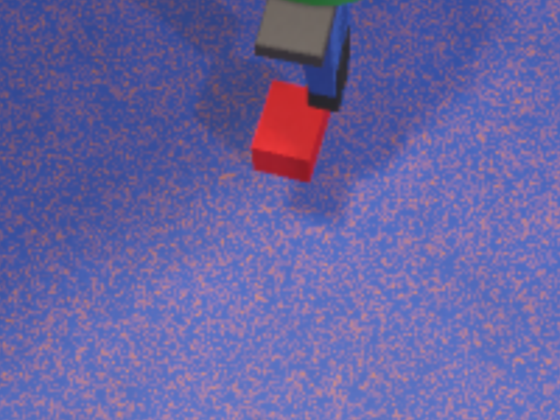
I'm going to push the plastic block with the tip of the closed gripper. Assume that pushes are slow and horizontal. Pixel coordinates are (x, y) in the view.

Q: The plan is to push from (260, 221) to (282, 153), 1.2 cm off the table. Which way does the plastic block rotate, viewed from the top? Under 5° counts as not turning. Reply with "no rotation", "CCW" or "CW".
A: no rotation
